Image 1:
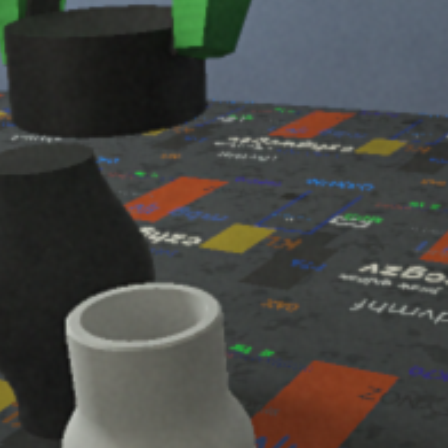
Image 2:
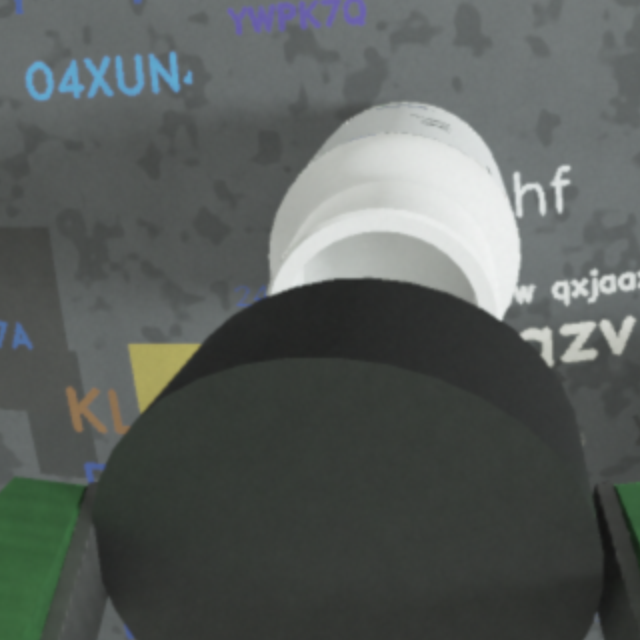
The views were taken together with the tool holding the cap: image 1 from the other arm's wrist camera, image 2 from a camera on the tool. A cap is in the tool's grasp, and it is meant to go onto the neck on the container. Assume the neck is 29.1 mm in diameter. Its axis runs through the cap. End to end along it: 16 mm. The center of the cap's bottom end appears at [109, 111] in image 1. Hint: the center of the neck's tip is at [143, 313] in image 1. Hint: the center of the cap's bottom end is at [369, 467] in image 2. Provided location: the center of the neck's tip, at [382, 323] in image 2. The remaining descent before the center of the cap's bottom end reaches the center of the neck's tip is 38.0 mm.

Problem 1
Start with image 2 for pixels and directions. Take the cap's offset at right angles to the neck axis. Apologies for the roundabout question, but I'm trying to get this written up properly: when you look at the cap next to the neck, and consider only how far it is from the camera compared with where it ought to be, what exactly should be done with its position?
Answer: Move it farther from the camera
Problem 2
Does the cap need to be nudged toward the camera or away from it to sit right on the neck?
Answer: Away from it
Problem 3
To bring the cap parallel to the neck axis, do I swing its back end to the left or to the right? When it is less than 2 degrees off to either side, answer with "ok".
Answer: Right
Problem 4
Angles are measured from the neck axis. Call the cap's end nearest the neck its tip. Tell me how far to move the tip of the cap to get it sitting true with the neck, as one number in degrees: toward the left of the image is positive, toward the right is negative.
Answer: 3°
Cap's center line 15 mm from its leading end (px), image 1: [103, 25]
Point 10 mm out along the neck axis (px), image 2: [376, 355]
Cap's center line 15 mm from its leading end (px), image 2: [339, 573]
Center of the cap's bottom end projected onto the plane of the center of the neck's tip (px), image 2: [394, 311]
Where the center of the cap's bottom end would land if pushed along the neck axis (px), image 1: [131, 314]
